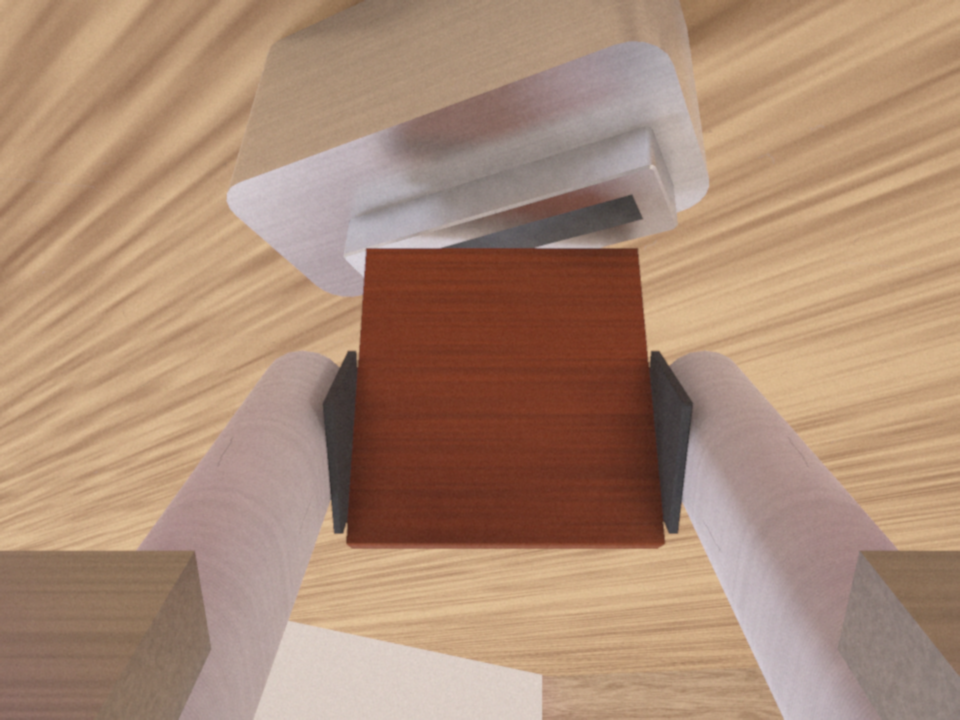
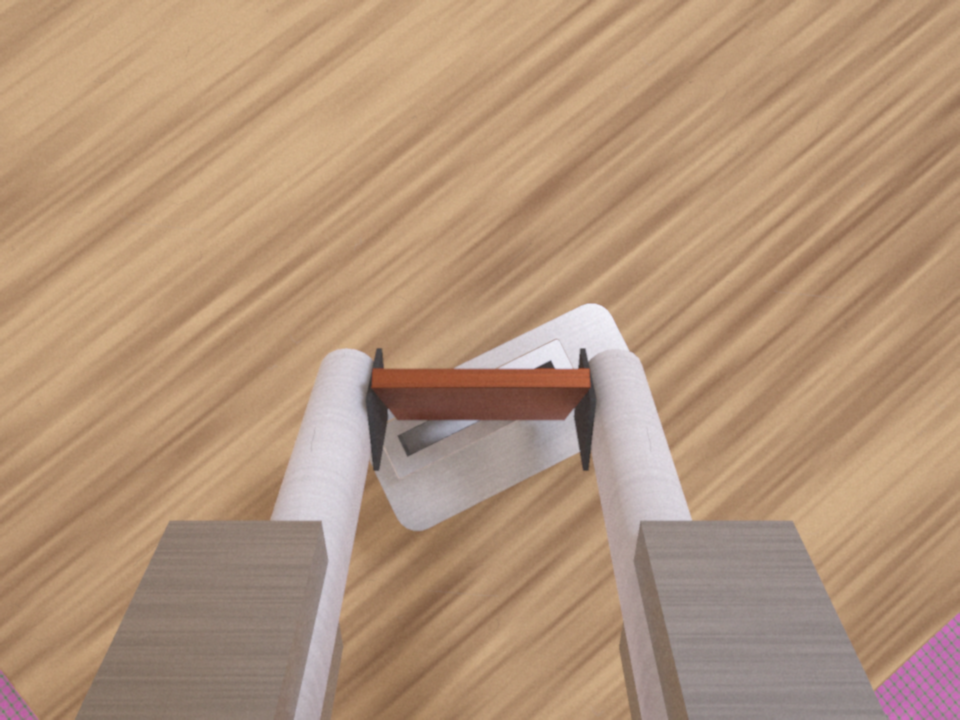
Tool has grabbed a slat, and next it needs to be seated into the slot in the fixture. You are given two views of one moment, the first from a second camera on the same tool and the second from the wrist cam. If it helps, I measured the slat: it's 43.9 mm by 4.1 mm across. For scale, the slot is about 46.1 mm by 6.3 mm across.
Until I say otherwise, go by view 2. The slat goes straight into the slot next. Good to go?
No. Tilt the slat's back end 2.6° right and 7.8° down in the image, pivoting on its leading end. Roll it 26.5° counterclockwise, as seen from its back end. Shift the slat 1.4 mm up in the image. Then guide it straight in.
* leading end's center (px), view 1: [501, 253]
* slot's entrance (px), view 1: [502, 243]
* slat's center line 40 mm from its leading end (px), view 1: [504, 497]
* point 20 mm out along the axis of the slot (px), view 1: [498, 346]
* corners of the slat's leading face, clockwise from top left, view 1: [365, 247], [638, 247], [633, 259], [369, 259]
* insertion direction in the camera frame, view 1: [0.05, -0.87, 0.50]
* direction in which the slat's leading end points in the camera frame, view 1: [0.00, -0.93, 0.38]
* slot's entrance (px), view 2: [479, 407]
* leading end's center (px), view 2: [481, 412]
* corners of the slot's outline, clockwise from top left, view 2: [397, 435], [551, 359], [561, 380], [407, 457]
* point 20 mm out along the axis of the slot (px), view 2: [483, 406]
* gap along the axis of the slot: 3.2 mm
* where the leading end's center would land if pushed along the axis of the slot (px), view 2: [480, 413]
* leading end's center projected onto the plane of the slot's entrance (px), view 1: [502, 238]
